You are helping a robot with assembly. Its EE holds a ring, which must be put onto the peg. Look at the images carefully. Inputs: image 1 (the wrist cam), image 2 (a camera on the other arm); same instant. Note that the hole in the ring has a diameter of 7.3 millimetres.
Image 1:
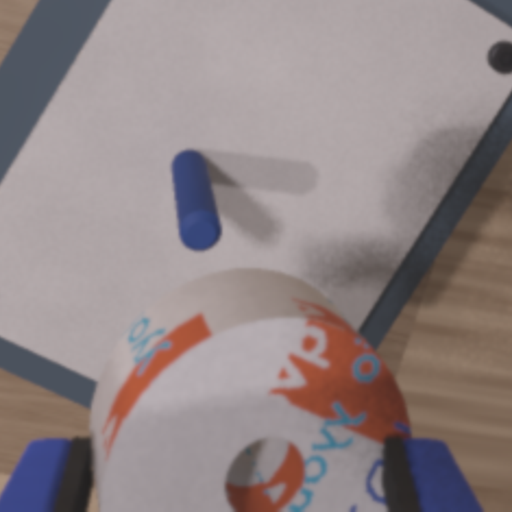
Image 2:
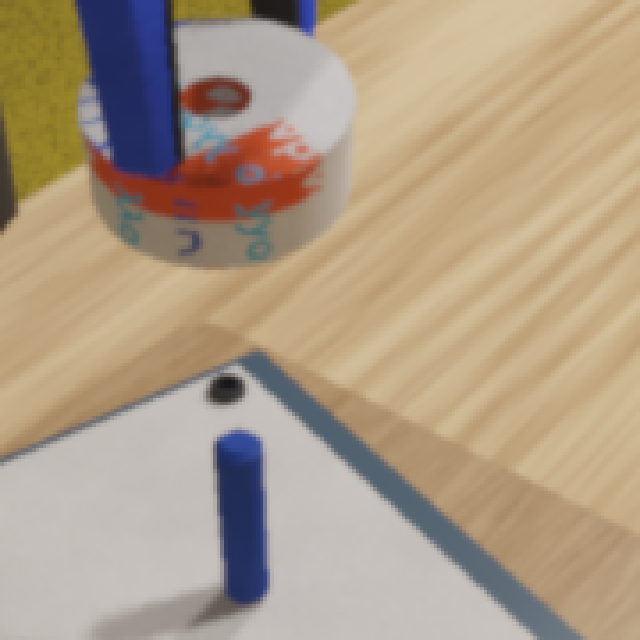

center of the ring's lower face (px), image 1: [232, 405]
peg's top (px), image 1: [201, 234]
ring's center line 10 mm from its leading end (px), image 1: [263, 473]
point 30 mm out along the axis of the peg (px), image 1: [224, 363]
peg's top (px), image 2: [237, 440]
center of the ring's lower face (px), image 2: [221, 181]
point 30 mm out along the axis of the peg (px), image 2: [224, 233]
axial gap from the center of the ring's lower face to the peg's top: 36 mm
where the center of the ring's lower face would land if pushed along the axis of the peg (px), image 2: [237, 439]
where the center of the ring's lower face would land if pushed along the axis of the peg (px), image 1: [201, 234]
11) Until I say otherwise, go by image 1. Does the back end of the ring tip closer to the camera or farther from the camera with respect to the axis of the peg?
closer
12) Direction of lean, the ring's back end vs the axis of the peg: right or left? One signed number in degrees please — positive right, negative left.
+9
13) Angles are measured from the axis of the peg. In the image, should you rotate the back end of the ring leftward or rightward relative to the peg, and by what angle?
Leftward, 9°
